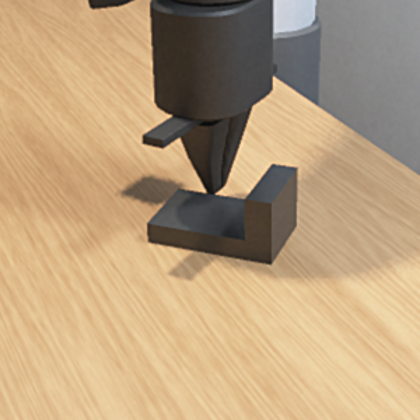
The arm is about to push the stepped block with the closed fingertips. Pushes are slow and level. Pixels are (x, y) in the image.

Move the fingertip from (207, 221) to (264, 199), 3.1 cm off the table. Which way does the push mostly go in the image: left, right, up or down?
right

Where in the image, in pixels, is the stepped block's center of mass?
(236, 218)

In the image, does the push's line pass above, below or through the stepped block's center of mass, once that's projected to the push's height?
Below it

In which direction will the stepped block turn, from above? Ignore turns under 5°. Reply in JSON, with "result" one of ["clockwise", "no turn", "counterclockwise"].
{"result": "counterclockwise"}
